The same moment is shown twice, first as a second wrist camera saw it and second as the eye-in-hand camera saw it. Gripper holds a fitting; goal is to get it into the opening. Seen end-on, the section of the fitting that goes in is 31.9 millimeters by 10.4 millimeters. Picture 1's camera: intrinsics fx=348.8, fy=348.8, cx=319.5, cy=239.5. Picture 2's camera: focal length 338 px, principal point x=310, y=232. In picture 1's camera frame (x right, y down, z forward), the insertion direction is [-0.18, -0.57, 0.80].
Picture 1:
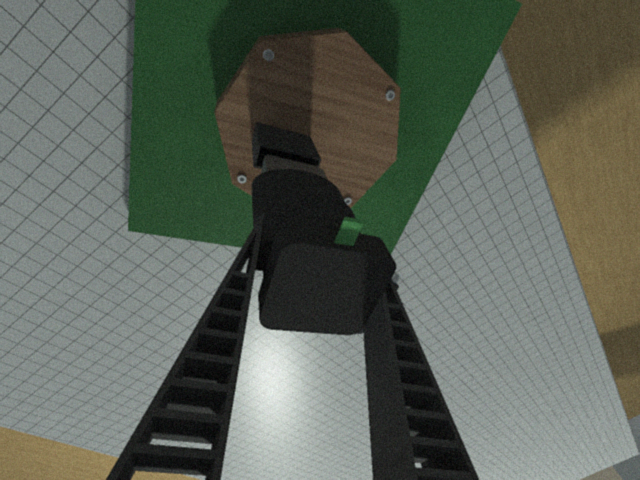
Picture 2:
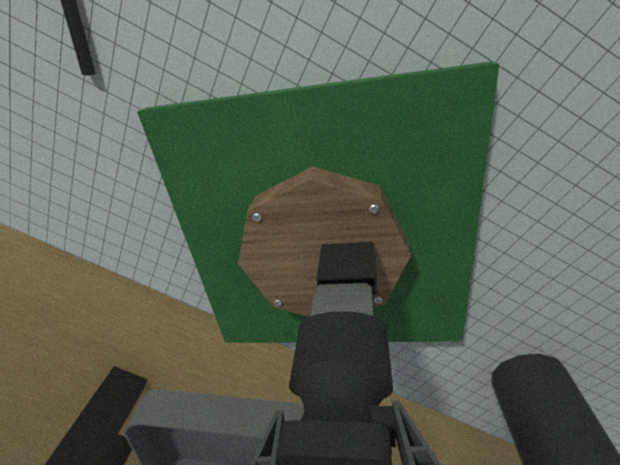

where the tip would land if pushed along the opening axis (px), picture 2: x=343, y=285
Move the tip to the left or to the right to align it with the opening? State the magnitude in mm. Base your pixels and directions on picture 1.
left, 1 mm
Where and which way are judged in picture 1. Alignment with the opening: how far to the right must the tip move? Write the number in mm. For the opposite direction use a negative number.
-1
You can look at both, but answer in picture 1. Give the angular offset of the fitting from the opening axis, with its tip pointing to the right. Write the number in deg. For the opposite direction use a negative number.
0
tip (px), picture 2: x=343, y=289
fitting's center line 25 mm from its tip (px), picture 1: x=297, y=189
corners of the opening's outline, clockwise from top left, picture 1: x=260, y=145, x=319, y=160, x=312, y=178, x=255, y=165
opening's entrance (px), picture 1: x=287, y=162
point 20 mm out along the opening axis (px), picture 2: x=346, y=310
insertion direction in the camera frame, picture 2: [0.11, -0.52, 0.85]
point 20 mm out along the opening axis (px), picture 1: x=292, y=178
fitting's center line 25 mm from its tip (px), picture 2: x=342, y=321
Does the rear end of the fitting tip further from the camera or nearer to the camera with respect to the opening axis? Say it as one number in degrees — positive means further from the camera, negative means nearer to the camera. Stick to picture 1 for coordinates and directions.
0
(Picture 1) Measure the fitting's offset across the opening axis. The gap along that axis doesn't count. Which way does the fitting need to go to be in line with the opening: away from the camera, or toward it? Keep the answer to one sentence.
It needs to go toward the camera.
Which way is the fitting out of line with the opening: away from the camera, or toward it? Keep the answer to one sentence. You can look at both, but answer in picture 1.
It is out of line away from the camera.
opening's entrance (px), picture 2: x=346, y=286
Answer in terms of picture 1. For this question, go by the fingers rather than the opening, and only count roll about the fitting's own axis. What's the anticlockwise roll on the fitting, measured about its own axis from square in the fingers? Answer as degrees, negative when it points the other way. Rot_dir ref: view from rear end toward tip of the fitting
1
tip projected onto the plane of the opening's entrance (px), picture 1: x=290, y=165
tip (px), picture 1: x=291, y=168
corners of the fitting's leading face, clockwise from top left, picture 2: x=319, y=284, x=366, y=283, x=367, y=294, x=321, y=296
